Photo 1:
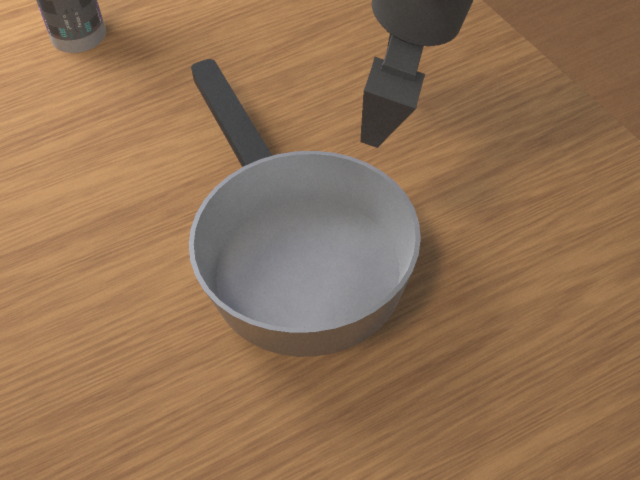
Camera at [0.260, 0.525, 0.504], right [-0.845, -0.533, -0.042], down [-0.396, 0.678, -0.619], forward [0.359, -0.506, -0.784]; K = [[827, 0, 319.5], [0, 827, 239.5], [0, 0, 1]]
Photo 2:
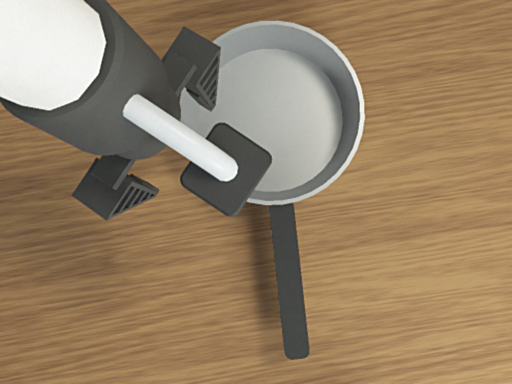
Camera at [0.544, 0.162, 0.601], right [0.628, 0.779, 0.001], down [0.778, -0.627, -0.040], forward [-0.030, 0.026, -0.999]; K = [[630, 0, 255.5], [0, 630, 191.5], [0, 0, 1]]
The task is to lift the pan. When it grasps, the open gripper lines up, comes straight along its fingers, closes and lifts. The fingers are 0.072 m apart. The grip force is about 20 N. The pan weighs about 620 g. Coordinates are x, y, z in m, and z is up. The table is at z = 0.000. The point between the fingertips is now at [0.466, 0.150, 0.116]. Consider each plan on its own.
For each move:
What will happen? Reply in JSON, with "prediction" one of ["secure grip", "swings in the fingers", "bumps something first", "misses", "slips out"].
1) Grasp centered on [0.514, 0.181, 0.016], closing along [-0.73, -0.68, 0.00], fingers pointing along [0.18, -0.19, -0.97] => {"prediction": "bumps something first"}
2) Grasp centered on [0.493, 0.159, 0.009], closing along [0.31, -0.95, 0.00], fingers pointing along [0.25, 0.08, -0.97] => {"prediction": "swings in the fingers"}
